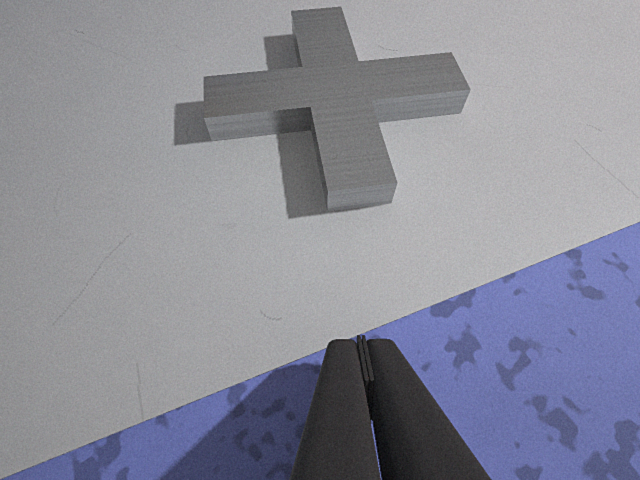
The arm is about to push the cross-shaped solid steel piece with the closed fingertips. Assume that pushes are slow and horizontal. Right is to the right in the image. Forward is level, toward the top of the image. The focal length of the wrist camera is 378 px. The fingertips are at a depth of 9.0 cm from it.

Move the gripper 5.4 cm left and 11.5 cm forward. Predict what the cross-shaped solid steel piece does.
It slides, and turns clockwise by about 40° (seen from above).
